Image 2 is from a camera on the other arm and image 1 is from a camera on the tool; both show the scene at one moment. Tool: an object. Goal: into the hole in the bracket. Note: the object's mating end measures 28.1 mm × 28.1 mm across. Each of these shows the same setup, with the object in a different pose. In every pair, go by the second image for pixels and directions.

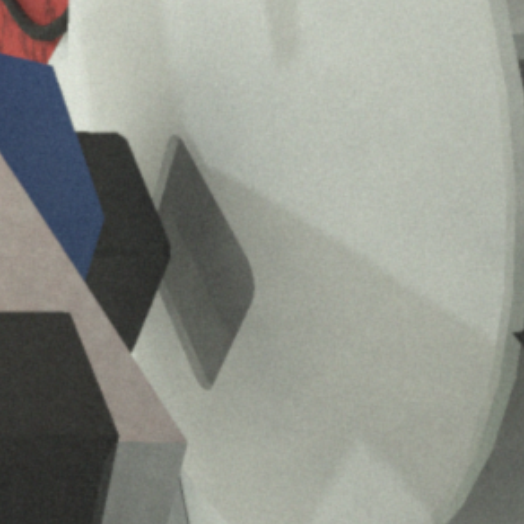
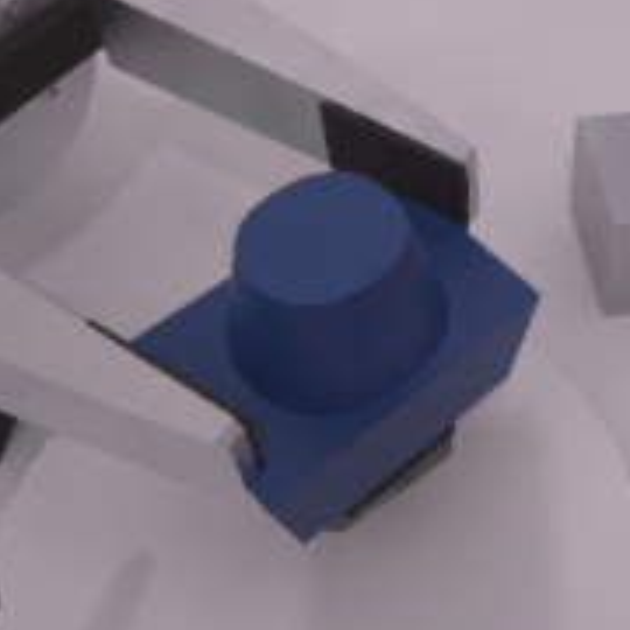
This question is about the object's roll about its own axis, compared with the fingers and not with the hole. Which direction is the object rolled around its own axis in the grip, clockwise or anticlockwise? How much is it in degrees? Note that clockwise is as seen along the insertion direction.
15.4 deg clockwise

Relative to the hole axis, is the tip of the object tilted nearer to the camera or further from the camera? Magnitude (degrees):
5.6 deg further
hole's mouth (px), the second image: (353, 440)
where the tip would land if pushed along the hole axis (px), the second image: (365, 455)

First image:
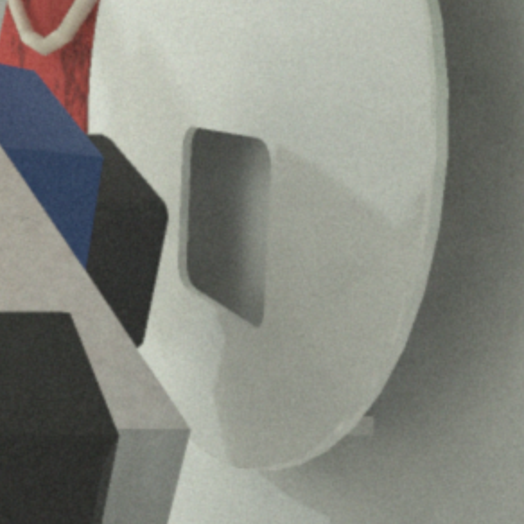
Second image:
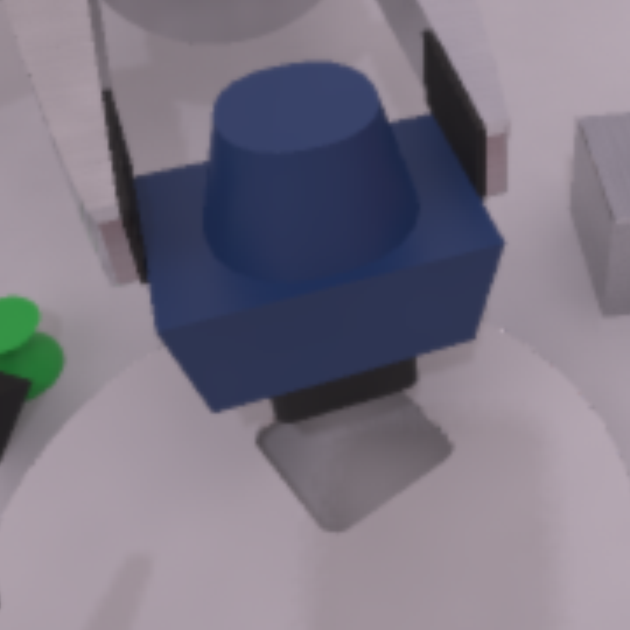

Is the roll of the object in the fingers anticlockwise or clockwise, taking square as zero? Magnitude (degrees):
0.0 deg

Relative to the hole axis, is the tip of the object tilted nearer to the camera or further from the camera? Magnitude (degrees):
2.8 deg nearer
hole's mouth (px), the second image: (353, 440)
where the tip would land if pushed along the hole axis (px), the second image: (342, 415)

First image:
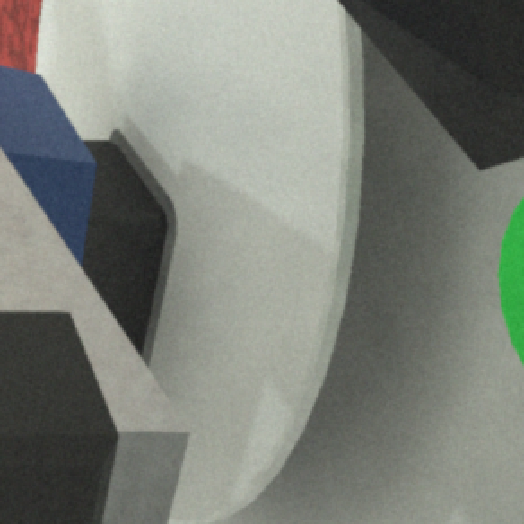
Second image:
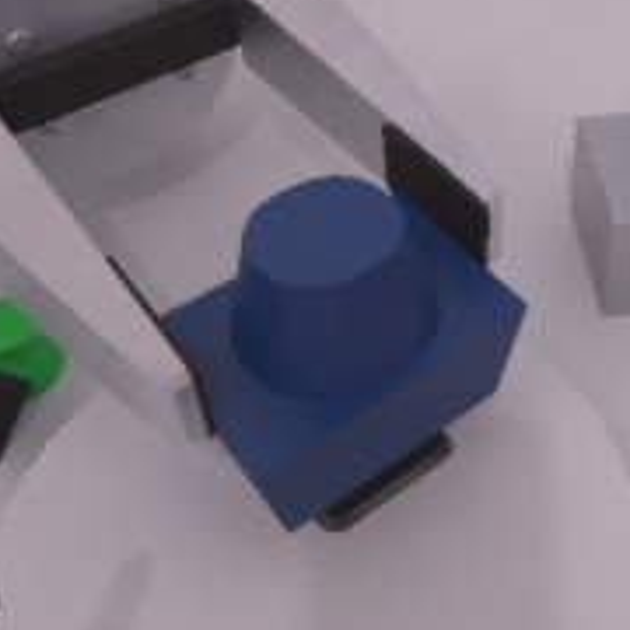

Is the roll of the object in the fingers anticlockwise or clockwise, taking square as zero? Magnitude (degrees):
0.0 deg

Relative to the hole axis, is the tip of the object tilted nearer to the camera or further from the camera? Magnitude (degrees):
0.0 deg
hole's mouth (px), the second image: (353, 440)
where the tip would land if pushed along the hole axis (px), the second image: (353, 440)

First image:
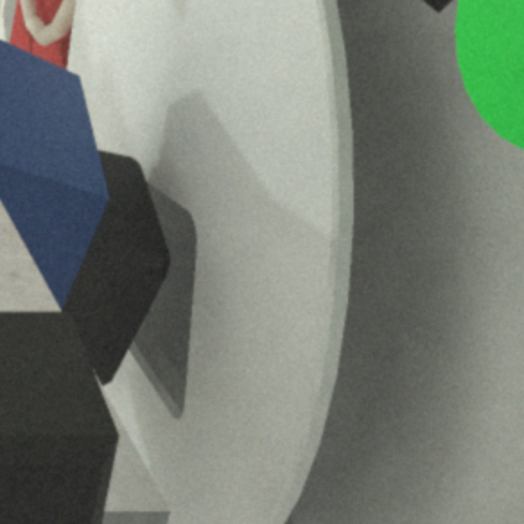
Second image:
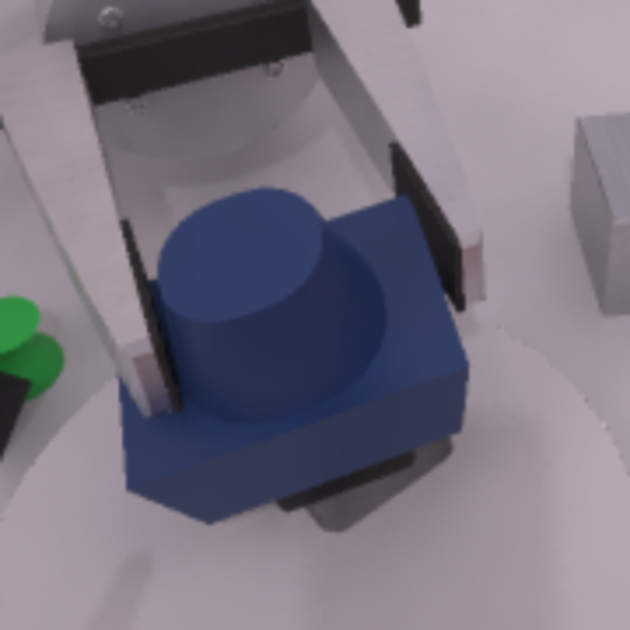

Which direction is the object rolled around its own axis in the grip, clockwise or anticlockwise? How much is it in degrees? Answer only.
6.9 deg clockwise

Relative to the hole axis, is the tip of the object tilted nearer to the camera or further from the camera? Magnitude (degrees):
5.4 deg further
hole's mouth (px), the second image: (353, 440)
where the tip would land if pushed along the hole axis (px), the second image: (339, 446)

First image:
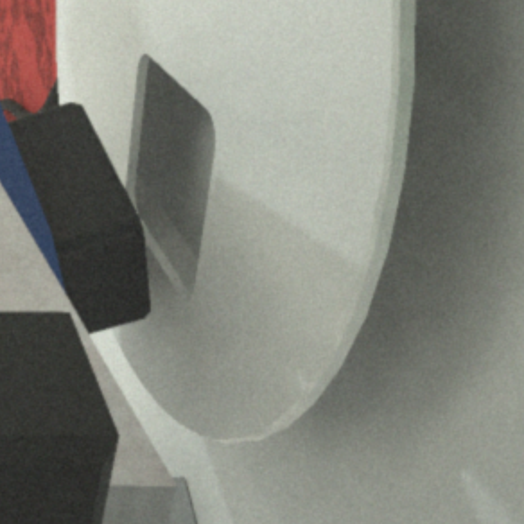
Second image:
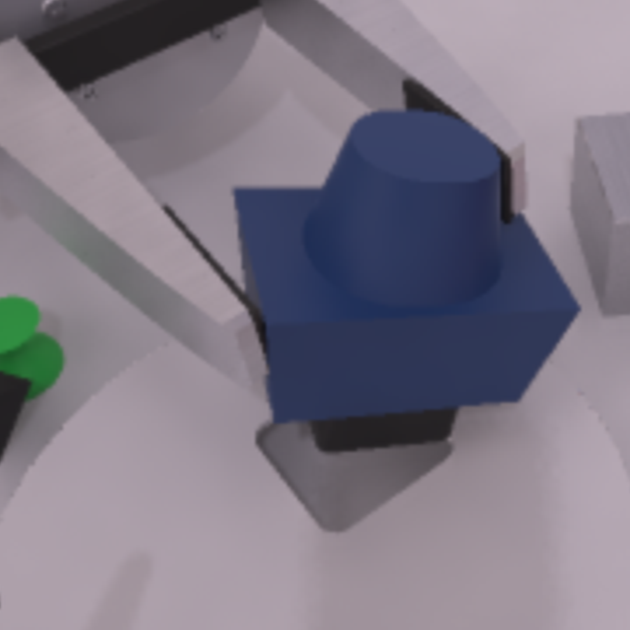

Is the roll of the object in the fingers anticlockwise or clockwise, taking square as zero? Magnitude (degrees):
21.4 deg clockwise

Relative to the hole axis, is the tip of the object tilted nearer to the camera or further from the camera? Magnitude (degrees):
8.6 deg nearer
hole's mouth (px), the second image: (353, 440)
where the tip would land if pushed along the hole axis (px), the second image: (372, 422)

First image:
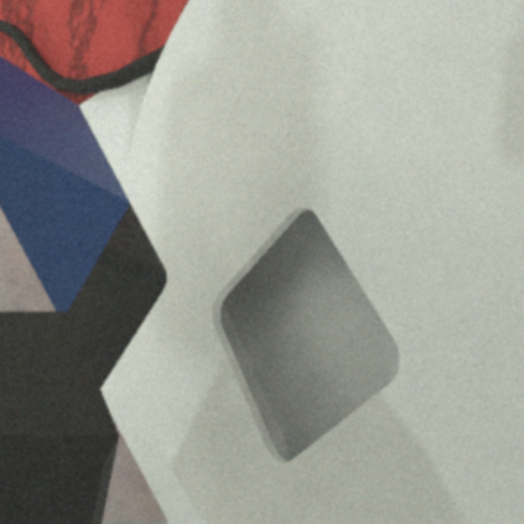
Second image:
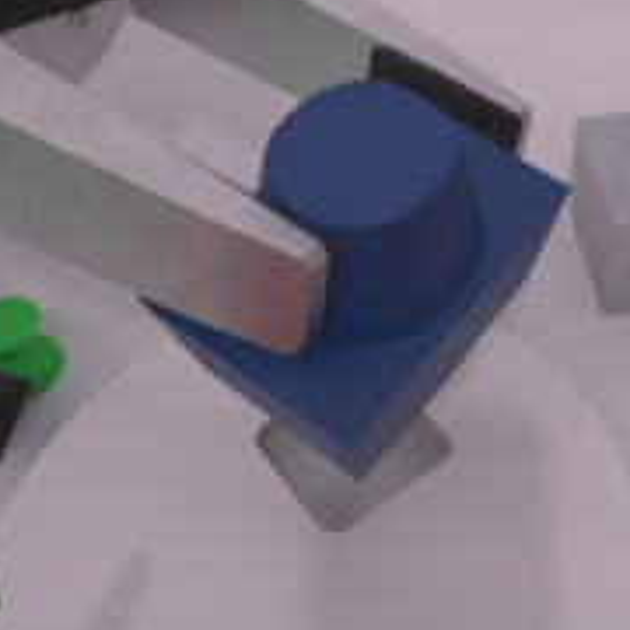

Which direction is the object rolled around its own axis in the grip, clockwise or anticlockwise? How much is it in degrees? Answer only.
0.4 deg anticlockwise

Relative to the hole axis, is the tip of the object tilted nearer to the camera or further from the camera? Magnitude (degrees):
10.6 deg further
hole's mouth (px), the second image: (353, 440)
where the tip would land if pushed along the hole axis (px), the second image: (384, 448)
